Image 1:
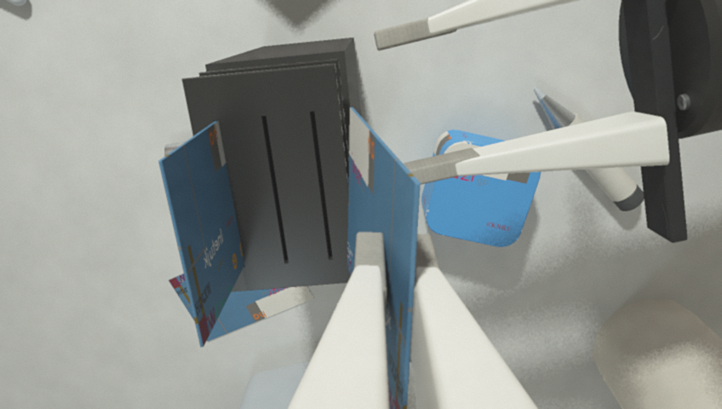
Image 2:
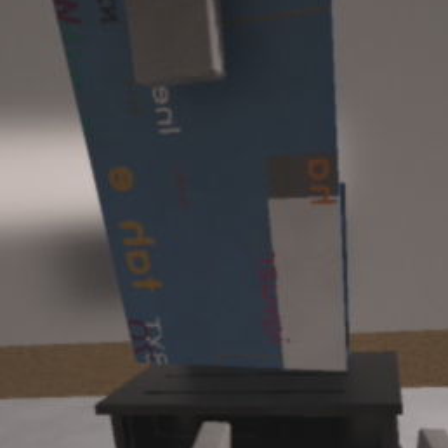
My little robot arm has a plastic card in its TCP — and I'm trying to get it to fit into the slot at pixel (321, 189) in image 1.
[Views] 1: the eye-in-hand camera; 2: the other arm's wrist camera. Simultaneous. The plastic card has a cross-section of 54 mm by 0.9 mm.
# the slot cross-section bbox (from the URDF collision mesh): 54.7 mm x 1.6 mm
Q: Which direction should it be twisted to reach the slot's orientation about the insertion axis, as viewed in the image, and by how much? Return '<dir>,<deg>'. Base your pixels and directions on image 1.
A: counterclockwise,7

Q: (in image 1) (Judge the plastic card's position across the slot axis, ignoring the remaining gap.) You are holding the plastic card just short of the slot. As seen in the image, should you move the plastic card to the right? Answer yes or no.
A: No

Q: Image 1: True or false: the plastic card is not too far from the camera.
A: True

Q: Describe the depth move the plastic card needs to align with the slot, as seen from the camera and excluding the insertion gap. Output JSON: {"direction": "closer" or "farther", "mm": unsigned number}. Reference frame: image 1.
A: {"direction": "farther", "mm": 5}

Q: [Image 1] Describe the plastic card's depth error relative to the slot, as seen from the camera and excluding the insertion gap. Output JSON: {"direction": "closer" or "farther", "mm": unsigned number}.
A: {"direction": "closer", "mm": 5}

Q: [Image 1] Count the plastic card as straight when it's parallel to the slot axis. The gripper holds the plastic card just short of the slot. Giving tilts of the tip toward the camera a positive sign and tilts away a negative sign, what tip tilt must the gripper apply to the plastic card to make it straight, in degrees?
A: +3°

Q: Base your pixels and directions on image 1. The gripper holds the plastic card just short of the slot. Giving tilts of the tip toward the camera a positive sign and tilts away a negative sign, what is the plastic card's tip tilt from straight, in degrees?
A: -3°

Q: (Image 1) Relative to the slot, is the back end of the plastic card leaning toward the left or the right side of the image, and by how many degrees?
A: Toward the right side, 9 degrees

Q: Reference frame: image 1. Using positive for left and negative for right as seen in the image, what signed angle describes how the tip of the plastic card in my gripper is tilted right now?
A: 9°
